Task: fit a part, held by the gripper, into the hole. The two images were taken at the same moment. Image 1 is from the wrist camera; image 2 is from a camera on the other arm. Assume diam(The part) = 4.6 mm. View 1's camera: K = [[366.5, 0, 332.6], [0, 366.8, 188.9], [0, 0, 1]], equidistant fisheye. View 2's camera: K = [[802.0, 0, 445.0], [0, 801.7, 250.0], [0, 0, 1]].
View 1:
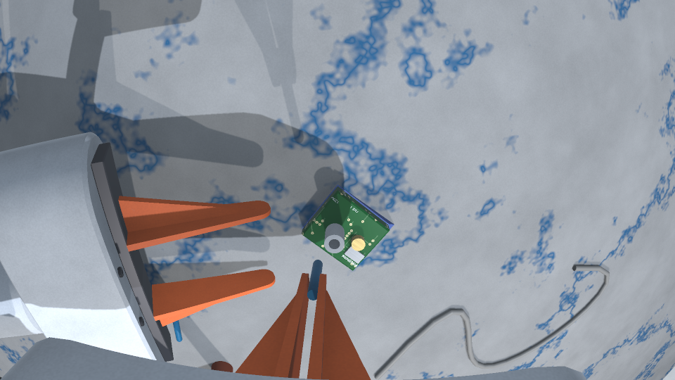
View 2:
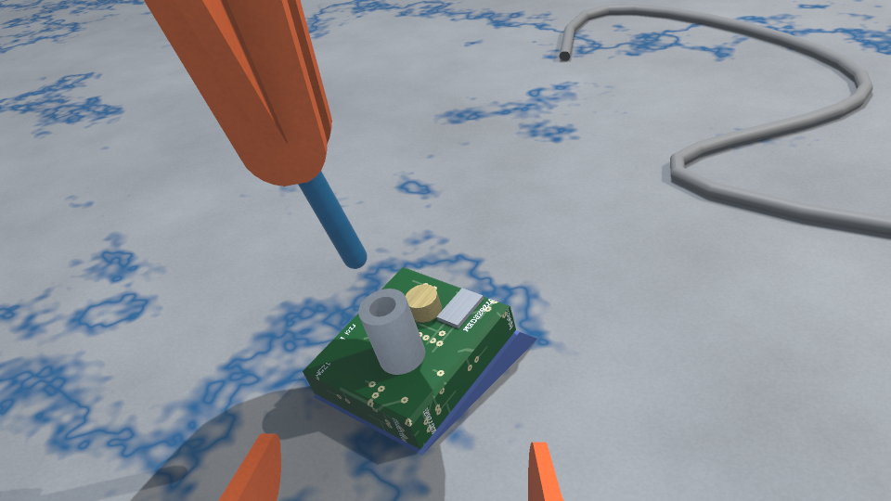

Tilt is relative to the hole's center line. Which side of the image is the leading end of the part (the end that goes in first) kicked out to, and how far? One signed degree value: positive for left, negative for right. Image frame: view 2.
-6°
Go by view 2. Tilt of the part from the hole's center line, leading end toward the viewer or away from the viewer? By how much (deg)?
2 degrees toward
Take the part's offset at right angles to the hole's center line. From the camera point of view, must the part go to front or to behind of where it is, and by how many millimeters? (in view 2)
To behind, 7.3 mm
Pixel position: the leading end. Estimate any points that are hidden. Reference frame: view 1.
(318, 262)
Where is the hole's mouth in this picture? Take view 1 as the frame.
(334, 244)
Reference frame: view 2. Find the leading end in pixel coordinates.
(359, 265)
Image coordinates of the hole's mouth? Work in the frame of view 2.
(382, 306)
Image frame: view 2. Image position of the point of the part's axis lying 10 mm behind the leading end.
(337, 225)
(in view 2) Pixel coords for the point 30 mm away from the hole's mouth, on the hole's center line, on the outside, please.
(337, 194)
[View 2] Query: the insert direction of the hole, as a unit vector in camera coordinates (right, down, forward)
[0.23, 0.73, 0.64]
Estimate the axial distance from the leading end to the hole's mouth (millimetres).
18.4
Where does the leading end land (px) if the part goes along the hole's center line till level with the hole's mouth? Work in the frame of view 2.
(386, 331)
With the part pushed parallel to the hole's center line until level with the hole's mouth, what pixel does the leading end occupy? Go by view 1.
(320, 246)
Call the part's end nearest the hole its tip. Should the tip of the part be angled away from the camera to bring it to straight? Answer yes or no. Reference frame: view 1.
no
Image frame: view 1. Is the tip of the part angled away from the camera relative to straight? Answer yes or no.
yes
